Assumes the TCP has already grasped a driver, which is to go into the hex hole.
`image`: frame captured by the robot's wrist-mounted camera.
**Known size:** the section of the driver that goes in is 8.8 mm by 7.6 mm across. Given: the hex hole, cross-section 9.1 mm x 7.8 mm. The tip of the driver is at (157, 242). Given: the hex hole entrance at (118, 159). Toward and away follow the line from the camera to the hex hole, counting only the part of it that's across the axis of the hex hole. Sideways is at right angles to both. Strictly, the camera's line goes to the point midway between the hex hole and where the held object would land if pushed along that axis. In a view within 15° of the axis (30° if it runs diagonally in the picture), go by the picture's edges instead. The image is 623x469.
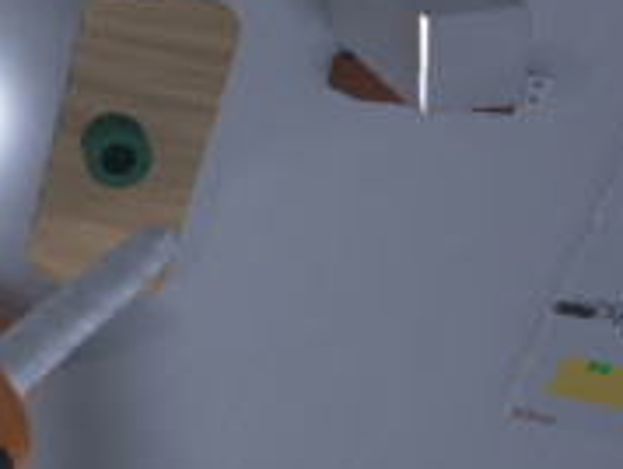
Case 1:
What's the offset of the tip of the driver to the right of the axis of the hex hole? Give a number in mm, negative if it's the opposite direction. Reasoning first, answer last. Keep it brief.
Tip at (157, 242), hex hole at (118, 159)
Gap along the axis ≈ 46.2 mm
Pushed straight in, it lands at (129, 152)
Its miss has a component of 12.8 px to the right
Scale that way ≈ 4.43 px/mm
Offset = 12.8 / 4.43 = 2.9 mm
Final answer: 2.9
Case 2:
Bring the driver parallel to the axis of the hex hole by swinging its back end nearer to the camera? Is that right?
No
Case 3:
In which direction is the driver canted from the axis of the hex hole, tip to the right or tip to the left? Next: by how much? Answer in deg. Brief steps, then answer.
Tip at (157, 242)
50 mm back along its center line: (34, 345)
If it were straight, that would be at (207, 398)
The difference has a component of 152.5 px to the left
At about 6.69 px/mm, that's 152.5 / 6.69 = 22.8 mm
Its back end leans asin(22.8 / 50) = 27° that way, so its tip points to the right
Final answer: Right, 27°
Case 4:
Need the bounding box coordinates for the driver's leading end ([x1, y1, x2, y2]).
[140, 225, 176, 260]
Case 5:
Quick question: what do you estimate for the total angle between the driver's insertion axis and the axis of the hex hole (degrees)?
30°
